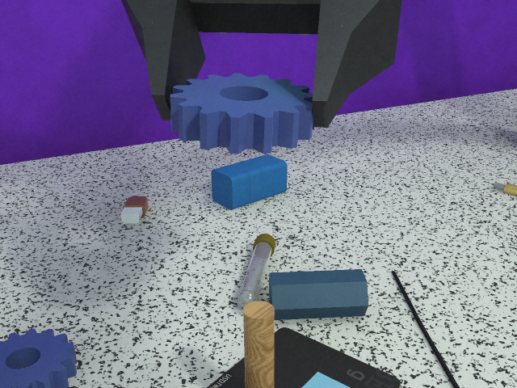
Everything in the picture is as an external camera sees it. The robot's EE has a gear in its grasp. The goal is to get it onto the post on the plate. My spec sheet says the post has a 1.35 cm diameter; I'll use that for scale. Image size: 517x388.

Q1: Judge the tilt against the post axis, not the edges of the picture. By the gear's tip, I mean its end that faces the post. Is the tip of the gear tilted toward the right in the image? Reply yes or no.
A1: no
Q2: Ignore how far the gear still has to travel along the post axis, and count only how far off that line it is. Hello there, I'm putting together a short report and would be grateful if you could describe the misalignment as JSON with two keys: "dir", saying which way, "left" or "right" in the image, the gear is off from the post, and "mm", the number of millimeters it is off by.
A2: {"dir": "left", "mm": 5}
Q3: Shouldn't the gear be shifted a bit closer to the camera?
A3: No
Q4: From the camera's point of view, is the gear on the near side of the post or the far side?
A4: The near side.
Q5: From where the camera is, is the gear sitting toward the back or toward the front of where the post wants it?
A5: front
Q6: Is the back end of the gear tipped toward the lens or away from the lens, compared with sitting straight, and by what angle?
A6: Toward the lens, 4°
